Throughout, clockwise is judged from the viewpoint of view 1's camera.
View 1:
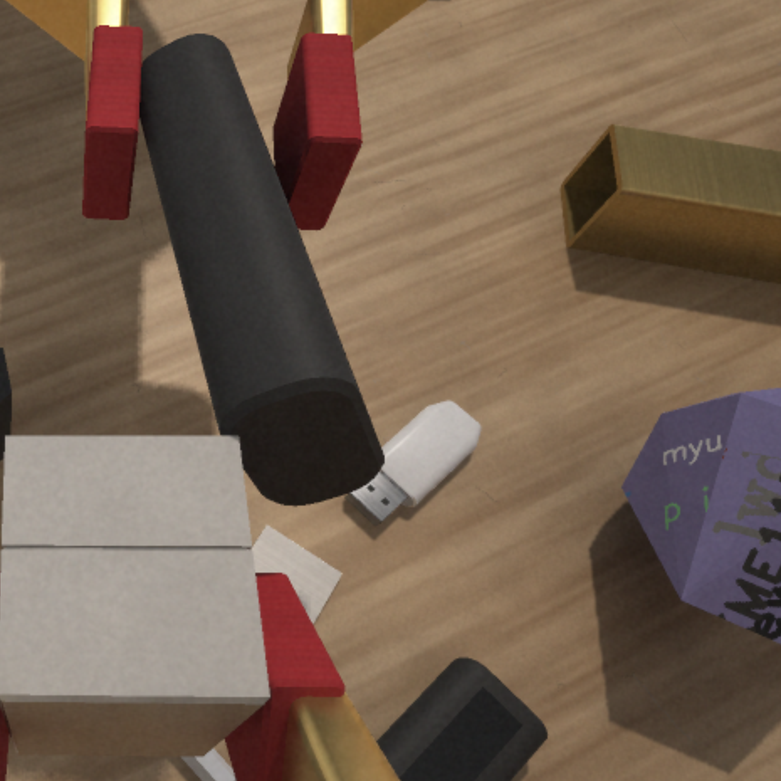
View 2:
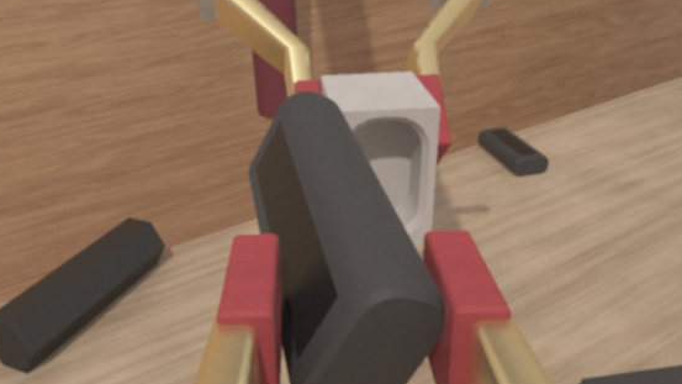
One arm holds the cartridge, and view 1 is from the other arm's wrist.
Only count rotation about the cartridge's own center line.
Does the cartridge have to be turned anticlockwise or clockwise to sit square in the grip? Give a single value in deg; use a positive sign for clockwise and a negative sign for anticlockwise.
28
